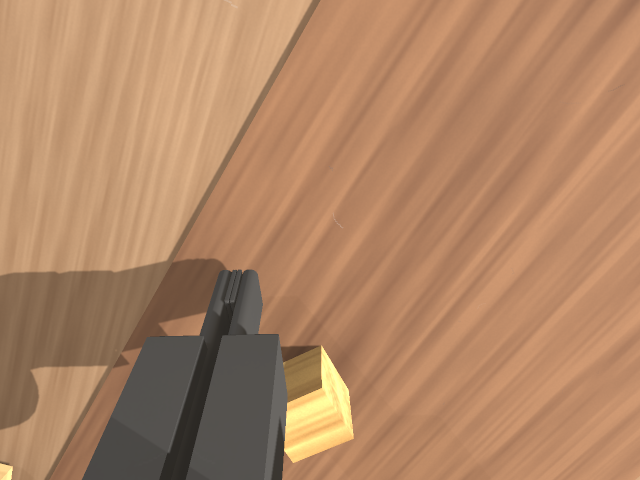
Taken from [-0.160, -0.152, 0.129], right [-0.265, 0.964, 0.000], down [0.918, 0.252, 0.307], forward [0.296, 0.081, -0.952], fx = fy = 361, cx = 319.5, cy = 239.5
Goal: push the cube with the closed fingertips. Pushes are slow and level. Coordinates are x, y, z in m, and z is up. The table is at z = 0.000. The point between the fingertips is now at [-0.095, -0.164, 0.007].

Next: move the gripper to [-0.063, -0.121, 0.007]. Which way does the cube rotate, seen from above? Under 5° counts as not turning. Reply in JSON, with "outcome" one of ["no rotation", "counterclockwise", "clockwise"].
{"outcome": "clockwise"}
